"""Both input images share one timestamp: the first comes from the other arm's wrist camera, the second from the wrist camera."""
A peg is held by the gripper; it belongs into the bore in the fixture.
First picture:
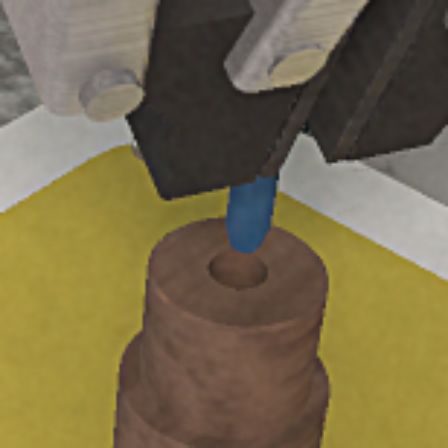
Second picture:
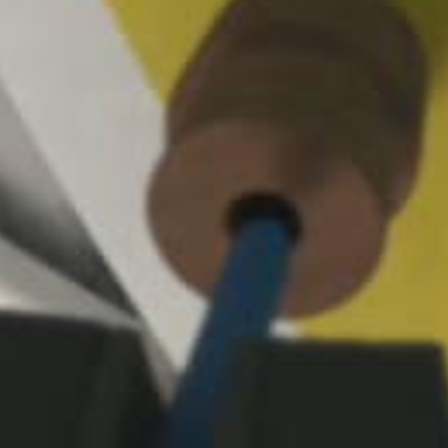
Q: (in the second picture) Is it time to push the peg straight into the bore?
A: No. Swing the peg's tail end 4° closer to the camera, pivoting on its tip. Move the peg 0.7 mm farther from the camera. Then slide it straight in.
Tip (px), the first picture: (244, 243)
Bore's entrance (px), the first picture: (238, 269)
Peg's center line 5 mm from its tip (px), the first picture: (250, 204)
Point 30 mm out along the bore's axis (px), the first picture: (272, 6)
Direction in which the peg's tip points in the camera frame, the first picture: [-0.02, 0.74, 0.67]
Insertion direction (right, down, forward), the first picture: [-0.02, 0.79, 0.62]
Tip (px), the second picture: (266, 237)
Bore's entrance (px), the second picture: (263, 224)
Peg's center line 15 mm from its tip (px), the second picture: (223, 367)
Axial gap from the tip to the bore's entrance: 2.8 mm
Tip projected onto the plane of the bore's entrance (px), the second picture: (272, 218)
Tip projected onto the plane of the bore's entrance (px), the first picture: (242, 265)
